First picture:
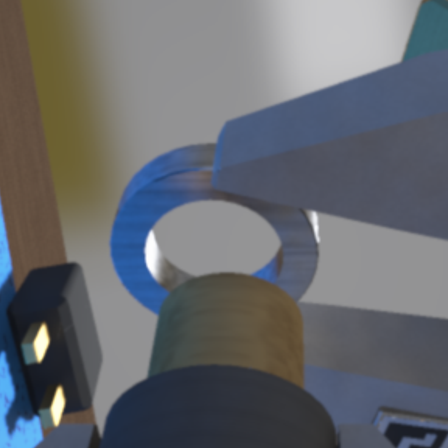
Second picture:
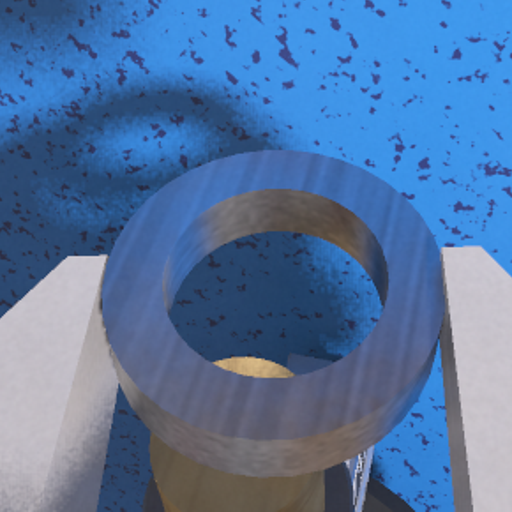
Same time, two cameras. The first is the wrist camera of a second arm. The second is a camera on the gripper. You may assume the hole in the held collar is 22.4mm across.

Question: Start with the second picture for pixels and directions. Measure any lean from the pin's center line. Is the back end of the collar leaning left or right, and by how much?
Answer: Right, 3°

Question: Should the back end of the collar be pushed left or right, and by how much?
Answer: Left, 3°

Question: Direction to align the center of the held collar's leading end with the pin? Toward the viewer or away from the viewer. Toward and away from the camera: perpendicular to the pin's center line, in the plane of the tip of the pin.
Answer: toward
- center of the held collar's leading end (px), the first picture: [214, 257]
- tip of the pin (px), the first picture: [230, 325]
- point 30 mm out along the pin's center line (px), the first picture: [241, 196]
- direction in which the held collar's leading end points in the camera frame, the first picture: [0.01, 0.62, -0.78]
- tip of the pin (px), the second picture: [236, 435]
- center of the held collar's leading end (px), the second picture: [277, 316]
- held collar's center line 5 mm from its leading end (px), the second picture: [276, 288]
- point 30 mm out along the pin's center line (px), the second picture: [210, 285]
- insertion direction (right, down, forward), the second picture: [0.00, 0.75, 0.66]
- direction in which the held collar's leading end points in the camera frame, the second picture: [-0.05, 0.75, 0.66]
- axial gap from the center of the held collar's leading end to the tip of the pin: 20.2 mm
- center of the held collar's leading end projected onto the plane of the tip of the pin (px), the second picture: [285, 410]
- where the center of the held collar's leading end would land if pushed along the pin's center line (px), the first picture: [204, 349]

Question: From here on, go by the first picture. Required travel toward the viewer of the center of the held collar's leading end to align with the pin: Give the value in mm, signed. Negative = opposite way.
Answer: 5.4

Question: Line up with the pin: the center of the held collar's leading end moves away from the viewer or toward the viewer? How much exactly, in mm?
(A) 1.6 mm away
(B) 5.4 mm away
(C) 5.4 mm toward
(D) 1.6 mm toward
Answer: C
